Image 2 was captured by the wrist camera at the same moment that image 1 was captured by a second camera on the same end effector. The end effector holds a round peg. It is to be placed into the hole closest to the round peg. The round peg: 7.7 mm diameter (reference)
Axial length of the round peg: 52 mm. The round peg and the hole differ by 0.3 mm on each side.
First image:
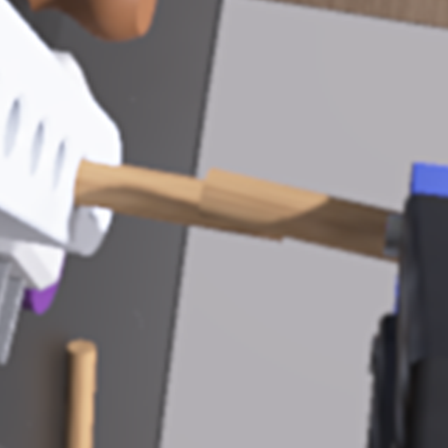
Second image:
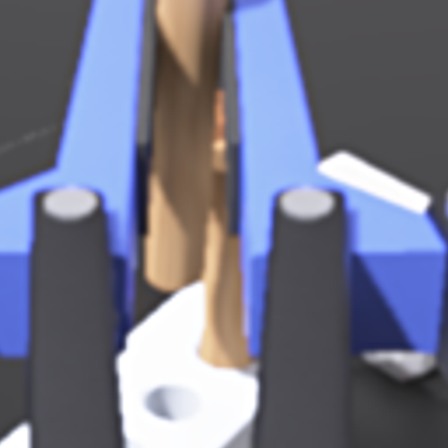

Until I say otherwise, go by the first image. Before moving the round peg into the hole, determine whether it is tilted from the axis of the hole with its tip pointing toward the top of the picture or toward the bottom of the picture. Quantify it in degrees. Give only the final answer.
up, 3.5 deg

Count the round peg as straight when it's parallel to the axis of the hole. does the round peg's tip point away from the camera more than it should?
yes

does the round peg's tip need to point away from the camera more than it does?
no

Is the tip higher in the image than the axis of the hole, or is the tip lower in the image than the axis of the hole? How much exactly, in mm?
0.0 mm
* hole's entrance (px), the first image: [61, 166]
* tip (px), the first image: [206, 192]
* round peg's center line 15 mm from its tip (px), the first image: [303, 215]
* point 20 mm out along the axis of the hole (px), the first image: [188, 189]
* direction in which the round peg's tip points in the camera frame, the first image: [-0.98, -0.21, 0.06]
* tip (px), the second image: [175, 271]
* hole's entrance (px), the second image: [173, 398]
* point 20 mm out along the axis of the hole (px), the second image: [175, 288]
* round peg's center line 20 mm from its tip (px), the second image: [182, 152]
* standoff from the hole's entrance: 22.8 mm
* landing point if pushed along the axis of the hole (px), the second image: [173, 398]
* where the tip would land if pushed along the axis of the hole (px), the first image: [61, 166]

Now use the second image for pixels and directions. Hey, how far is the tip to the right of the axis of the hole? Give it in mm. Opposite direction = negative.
0.0
